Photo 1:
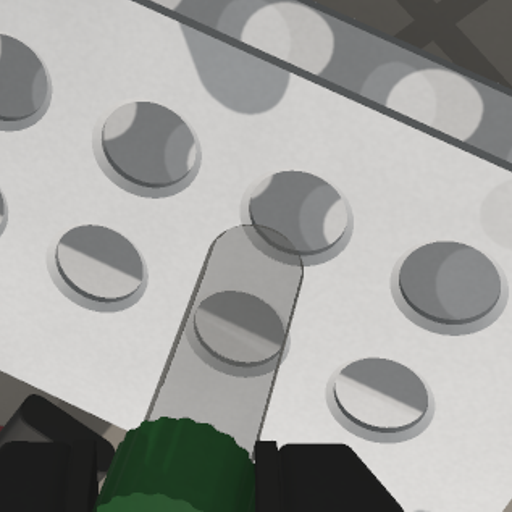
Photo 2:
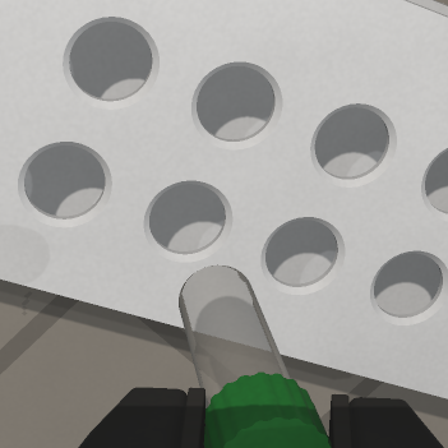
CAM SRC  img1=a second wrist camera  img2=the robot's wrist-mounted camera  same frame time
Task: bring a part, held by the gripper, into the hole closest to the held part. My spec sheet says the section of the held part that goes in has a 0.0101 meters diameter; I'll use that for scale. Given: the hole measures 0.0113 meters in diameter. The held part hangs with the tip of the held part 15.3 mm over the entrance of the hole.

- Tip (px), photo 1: [256, 260]
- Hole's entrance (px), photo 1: [296, 218]
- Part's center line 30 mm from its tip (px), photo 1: [189, 466]
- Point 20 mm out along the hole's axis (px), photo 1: [260, 320]
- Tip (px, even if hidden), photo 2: [215, 296]
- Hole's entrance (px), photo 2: [188, 222]
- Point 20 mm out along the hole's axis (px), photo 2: [210, 287]
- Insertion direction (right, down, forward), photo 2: [-0.18, -0.35, 0.92]
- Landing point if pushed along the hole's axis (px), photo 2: [197, 246]
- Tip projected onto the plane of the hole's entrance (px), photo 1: [284, 186]

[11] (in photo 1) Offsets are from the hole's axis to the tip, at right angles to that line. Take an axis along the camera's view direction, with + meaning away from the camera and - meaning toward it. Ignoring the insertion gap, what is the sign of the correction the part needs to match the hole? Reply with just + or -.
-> +

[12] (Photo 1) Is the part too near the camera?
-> Yes

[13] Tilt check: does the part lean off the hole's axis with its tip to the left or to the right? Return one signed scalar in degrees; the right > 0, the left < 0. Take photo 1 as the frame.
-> -1

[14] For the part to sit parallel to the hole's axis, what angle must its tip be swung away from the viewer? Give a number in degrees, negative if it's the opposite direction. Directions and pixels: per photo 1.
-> 2

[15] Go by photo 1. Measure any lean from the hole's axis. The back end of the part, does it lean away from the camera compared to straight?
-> Yes

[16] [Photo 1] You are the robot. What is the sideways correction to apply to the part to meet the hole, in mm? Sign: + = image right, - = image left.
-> +2.4 mm

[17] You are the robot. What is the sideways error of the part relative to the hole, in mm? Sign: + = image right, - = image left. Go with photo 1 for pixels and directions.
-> -2.4 mm

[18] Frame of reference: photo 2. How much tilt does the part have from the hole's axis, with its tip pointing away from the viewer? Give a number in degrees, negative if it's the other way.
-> 3

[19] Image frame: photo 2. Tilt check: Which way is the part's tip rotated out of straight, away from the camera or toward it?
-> The tip is rotated 3° away from the camera.
